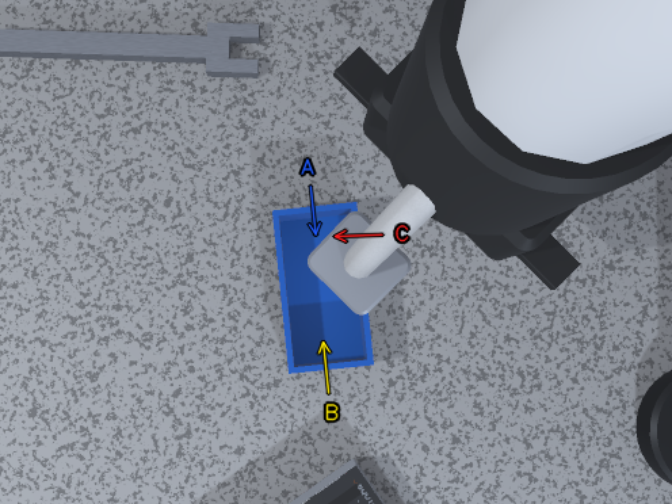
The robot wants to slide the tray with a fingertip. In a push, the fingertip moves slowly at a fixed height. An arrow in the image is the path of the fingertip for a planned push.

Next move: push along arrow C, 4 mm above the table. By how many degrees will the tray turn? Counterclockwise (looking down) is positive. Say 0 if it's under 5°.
18

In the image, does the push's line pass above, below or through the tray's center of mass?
Above it

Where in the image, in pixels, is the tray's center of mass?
(322, 288)

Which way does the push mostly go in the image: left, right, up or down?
left
